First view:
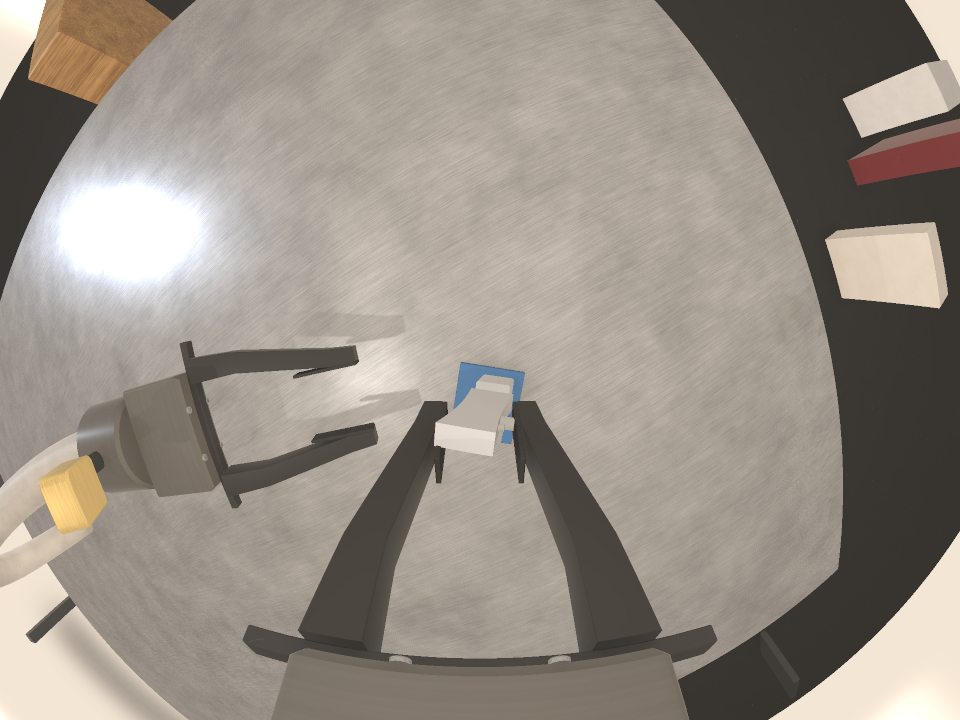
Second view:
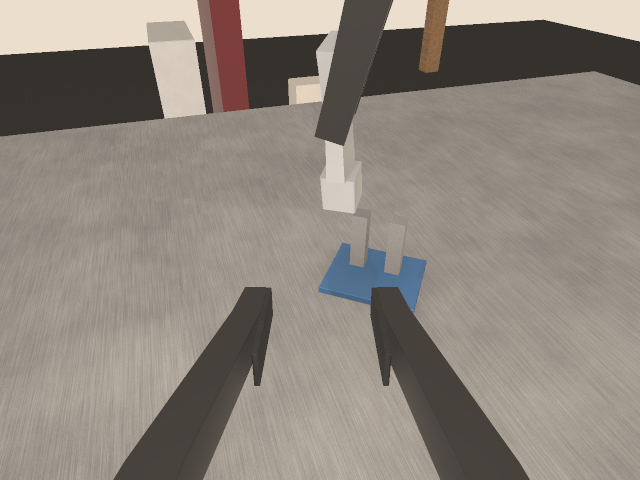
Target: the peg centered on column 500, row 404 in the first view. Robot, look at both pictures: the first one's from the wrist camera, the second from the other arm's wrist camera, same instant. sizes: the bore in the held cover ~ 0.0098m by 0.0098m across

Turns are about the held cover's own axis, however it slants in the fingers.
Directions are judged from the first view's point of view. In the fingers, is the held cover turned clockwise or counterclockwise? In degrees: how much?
6° clockwise

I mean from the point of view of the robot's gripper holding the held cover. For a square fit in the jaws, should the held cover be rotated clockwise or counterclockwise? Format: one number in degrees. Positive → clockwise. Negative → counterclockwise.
-6
